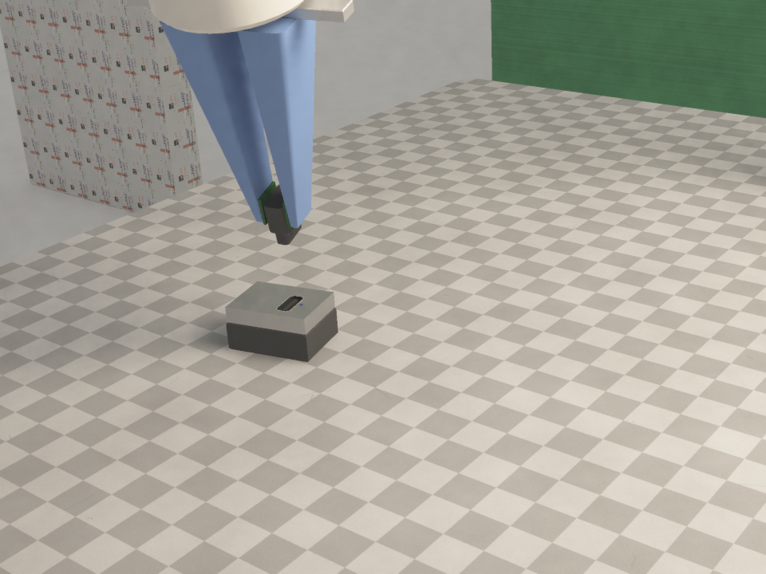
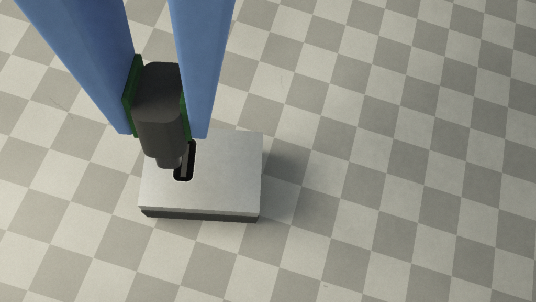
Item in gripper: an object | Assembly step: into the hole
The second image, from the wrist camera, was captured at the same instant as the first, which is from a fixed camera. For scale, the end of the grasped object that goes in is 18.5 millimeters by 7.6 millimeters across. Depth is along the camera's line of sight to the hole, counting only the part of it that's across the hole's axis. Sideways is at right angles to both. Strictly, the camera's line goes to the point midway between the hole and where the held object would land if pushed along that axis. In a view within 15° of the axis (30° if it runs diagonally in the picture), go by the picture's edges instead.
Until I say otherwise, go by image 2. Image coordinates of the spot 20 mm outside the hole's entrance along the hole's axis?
(179, 143)
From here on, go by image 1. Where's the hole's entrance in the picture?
(290, 303)
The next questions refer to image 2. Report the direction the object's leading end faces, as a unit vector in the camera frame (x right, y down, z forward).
[-0.07, 0.56, 0.82]
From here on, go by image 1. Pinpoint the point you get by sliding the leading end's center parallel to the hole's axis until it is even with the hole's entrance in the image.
(295, 298)
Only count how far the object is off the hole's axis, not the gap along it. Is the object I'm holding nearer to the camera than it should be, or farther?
It's farther than it should be.
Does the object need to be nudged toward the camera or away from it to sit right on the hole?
Toward it
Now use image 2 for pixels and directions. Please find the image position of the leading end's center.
(172, 145)
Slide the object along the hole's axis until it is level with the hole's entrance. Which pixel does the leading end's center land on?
(183, 175)
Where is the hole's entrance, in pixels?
(184, 159)
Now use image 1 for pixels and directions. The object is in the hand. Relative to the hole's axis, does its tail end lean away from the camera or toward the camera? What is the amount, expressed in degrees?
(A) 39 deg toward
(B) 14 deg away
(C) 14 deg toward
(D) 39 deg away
C
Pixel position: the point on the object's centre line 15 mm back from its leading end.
(284, 212)
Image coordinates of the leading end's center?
(289, 234)
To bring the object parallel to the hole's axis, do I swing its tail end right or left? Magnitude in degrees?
right, 6 deg
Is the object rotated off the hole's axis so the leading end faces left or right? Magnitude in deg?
right, 6 deg
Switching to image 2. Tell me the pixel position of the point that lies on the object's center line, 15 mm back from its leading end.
(165, 115)
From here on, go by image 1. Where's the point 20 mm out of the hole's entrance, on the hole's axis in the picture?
(286, 270)
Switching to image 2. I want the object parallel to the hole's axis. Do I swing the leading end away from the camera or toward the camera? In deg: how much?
away, 15 deg
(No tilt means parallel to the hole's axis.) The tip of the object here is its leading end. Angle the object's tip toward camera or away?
away
